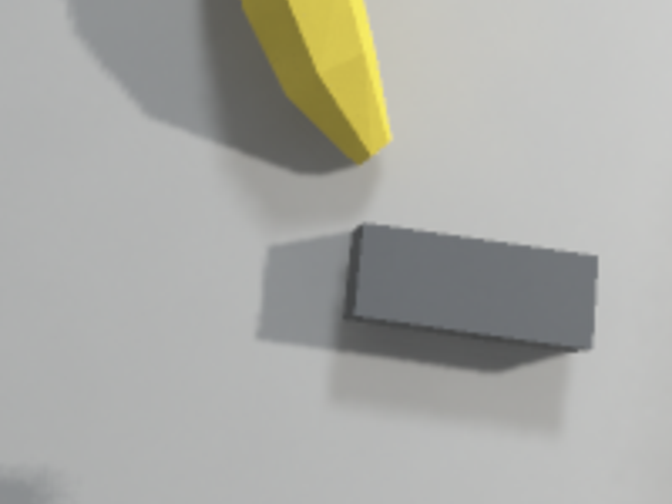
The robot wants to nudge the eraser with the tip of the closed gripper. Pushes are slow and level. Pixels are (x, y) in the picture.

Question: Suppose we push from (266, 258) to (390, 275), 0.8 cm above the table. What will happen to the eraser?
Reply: It slides along with almost no turn.
